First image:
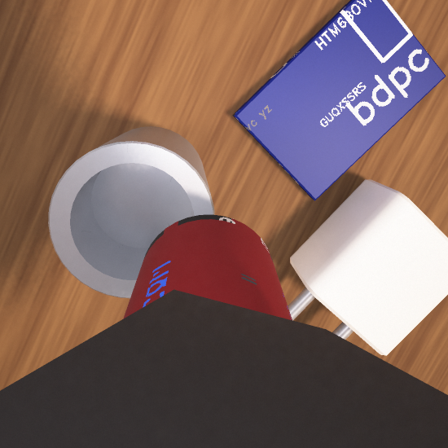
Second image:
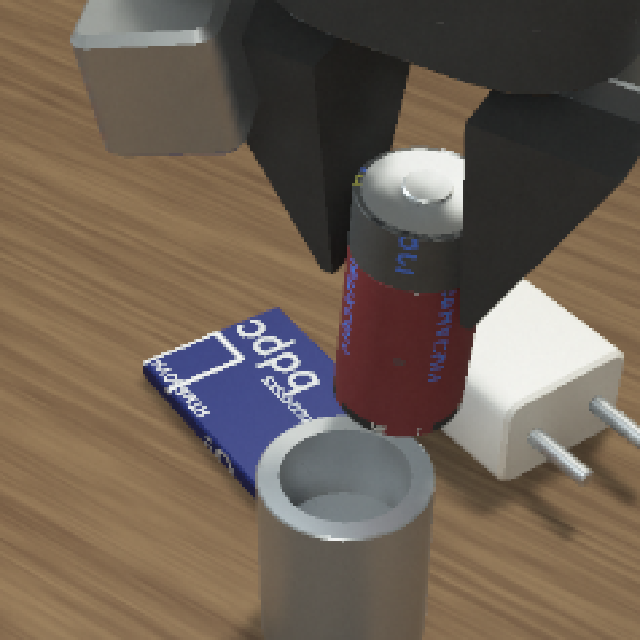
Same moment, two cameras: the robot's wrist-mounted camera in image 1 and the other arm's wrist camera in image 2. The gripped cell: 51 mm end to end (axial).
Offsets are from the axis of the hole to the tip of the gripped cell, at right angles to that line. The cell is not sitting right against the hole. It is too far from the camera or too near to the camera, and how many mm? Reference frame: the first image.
Too far from the camera, by 5.8 mm.
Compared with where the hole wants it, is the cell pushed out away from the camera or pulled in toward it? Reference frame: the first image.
Pushed out
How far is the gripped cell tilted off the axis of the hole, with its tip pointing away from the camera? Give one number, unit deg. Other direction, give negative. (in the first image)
-5
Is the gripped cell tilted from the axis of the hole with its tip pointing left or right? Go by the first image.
right
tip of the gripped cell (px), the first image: (208, 275)
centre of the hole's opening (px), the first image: (133, 223)
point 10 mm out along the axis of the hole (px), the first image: (126, 240)
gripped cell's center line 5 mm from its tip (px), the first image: (208, 290)
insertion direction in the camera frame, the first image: [-0.10, -0.16, 0.98]
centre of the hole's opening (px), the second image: (345, 474)
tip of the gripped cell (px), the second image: (398, 390)
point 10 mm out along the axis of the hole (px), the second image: (346, 437)
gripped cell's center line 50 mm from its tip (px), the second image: (427, 191)
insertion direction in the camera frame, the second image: [0.01, 0.69, 0.73]
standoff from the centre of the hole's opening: 10.0 mm
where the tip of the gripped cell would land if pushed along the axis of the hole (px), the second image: (396, 427)
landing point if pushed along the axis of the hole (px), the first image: (205, 254)
